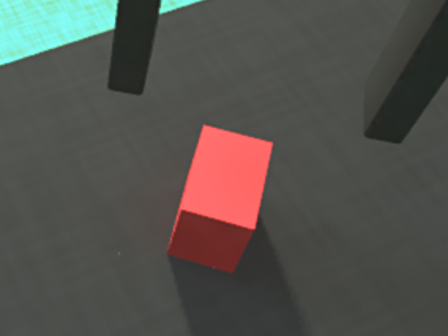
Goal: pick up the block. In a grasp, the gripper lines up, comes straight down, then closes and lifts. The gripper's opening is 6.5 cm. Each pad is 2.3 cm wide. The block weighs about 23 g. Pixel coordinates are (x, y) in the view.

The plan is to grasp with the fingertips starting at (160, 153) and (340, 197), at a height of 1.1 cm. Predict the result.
It's held firmly, and lifts cleanly.
